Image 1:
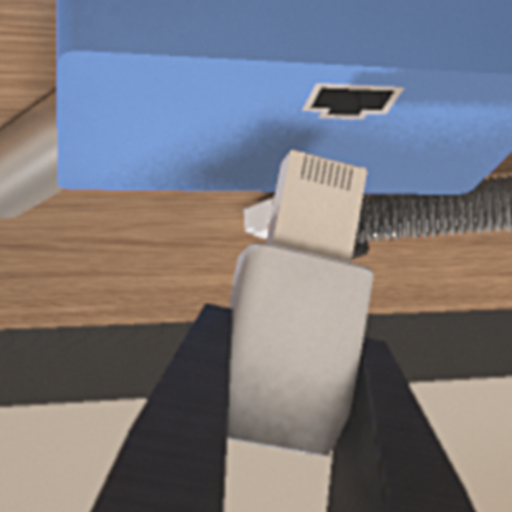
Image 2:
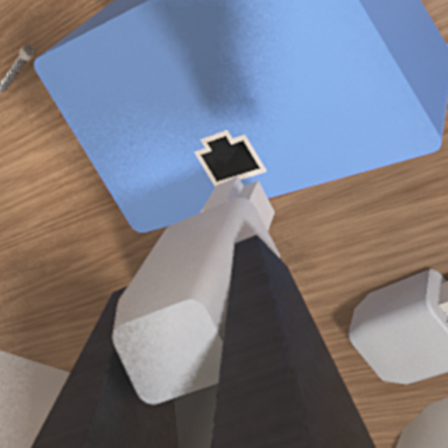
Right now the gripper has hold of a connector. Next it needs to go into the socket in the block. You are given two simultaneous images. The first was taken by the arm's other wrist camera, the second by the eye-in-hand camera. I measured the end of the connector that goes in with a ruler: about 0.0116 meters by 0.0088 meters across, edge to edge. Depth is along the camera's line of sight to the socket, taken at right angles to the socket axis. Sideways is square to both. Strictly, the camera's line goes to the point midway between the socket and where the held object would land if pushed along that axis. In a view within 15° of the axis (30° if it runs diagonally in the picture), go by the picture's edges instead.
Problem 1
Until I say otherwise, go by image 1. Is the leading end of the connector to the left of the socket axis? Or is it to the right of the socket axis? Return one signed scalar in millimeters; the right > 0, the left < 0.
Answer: -5
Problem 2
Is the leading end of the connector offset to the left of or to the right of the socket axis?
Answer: left
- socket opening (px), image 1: (352, 99)
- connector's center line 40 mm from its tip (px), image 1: (272, 434)
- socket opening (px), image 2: (229, 161)
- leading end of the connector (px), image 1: (324, 164)
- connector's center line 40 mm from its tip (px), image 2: (175, 344)
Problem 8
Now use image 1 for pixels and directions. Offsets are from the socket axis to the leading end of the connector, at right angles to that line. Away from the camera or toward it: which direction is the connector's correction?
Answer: Away from the camera.
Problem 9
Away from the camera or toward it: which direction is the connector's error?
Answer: Toward the camera.
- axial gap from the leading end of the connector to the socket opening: 13 mm
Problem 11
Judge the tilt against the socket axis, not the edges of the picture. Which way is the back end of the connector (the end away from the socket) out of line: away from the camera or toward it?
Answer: Away from the camera
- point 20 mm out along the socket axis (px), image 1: (365, 217)
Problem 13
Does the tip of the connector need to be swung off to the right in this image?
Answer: No.
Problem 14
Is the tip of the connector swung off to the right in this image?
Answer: Yes.
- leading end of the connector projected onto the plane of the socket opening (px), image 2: (261, 166)
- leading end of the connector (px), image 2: (240, 206)
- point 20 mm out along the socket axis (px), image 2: (191, 225)
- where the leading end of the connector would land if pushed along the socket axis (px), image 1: (316, 87)
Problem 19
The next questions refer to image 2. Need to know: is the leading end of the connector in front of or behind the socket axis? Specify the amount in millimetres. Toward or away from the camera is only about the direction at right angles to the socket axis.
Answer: in front, 4 mm
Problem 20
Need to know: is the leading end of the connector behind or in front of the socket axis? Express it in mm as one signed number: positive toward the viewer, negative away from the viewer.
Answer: +4
